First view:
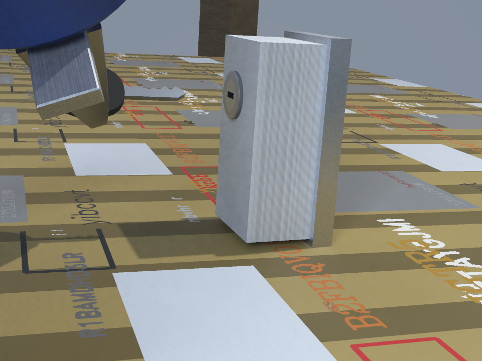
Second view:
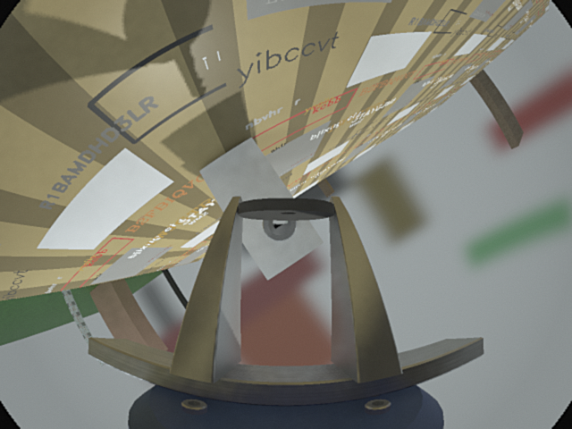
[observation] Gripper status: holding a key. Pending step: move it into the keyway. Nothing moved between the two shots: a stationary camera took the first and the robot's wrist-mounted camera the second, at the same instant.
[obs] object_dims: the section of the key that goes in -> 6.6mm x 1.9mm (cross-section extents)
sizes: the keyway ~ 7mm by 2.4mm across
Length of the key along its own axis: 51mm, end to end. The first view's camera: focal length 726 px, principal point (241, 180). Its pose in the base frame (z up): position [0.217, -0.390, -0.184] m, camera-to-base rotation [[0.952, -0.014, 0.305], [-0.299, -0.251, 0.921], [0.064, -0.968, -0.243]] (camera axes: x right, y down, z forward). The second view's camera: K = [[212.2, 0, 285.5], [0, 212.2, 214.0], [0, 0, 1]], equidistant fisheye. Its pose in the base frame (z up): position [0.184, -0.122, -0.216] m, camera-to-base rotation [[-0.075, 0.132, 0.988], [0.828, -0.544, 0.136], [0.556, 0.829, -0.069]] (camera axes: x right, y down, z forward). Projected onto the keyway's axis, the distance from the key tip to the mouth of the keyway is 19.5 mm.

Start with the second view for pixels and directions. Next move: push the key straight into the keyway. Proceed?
Not yet. Swing the key's back end 3 deg to the left, pivoting on its tip. Turn it 34 deg anticlockwise, as seen from its back end. Then push it straight in.
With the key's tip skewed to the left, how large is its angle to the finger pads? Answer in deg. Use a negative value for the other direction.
4
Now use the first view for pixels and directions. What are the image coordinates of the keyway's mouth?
(230, 95)
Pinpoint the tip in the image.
(183, 94)
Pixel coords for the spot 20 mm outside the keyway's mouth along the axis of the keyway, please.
(182, 94)
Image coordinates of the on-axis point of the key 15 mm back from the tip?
(145, 92)
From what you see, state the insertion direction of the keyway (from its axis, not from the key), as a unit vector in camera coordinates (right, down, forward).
[0.94, -0.03, 0.35]
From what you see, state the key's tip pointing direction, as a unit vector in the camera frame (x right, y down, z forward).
[0.95, 0.00, 0.32]
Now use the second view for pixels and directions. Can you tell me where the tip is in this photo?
(279, 221)
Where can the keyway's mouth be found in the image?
(279, 224)
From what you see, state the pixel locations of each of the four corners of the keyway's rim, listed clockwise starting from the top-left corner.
(273, 225), (283, 218), (285, 222), (275, 229)
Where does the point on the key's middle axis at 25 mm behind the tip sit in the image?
(283, 216)
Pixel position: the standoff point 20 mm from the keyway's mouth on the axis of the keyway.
(279, 221)
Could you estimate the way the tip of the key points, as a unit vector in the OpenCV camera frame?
[-0.08, 0.11, 0.99]
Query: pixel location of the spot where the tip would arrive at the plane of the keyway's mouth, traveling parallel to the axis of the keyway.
(279, 224)
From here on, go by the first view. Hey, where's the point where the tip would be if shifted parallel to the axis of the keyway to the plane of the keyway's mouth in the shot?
(230, 94)
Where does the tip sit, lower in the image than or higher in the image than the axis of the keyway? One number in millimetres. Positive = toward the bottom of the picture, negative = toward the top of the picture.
-0.1
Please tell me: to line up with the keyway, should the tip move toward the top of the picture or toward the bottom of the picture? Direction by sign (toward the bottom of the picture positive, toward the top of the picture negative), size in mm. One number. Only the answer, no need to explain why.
0.1
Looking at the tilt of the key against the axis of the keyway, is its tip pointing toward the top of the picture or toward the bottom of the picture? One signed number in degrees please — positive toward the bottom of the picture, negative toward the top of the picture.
1
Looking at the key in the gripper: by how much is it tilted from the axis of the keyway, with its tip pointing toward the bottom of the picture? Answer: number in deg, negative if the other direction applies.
1
